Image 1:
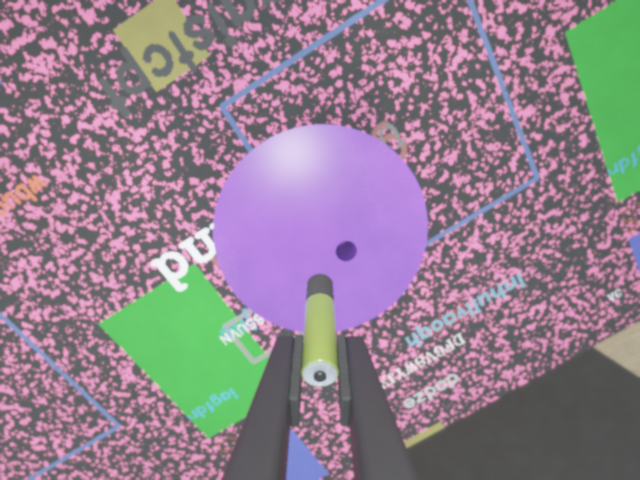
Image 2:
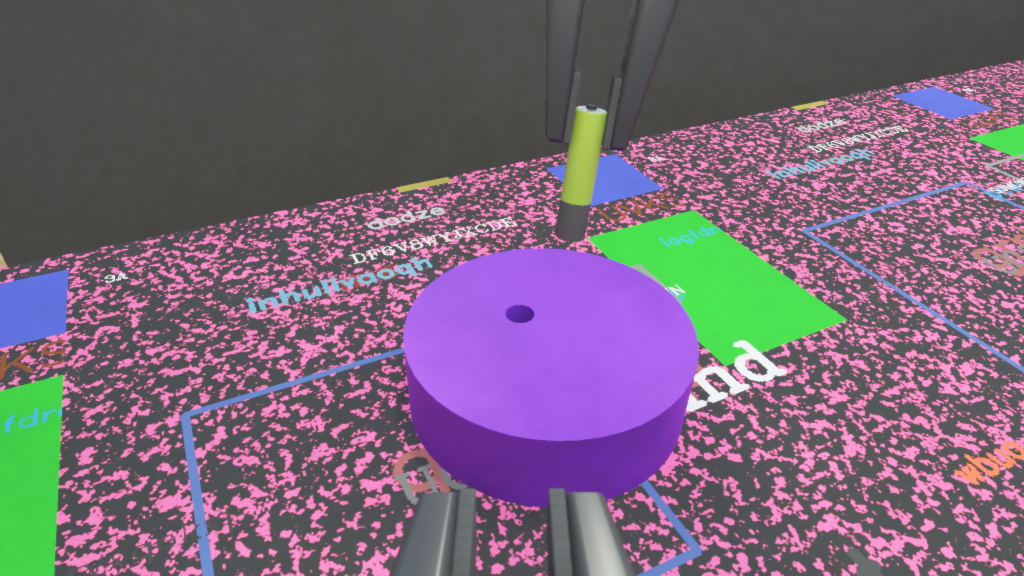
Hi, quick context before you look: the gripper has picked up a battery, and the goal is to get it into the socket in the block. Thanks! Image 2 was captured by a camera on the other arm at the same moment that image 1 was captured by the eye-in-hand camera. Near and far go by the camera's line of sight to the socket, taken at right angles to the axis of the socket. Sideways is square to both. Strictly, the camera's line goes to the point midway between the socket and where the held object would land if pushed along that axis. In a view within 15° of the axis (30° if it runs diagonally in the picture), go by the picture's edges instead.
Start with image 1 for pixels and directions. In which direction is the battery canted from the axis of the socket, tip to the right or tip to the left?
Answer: right

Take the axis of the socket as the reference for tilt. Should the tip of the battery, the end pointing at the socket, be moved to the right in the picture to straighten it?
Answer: No

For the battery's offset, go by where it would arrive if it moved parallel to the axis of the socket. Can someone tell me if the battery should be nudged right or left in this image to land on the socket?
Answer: It should be nudged right.

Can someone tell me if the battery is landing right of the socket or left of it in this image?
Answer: It's landing left of it.

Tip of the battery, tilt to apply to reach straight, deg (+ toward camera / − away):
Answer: -9°

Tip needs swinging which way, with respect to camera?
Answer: Away from the camera.
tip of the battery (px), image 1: (319, 284)
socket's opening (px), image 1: (346, 251)
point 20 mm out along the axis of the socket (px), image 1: (353, 264)
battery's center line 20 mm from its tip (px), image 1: (319, 317)
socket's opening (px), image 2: (519, 313)
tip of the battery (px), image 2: (569, 237)
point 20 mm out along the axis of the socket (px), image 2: (521, 270)
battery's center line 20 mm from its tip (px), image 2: (579, 181)
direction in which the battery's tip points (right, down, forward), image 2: [-0.12, 0.89, 0.43]
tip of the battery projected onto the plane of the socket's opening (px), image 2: (563, 312)
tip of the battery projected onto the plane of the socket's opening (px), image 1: (314, 257)
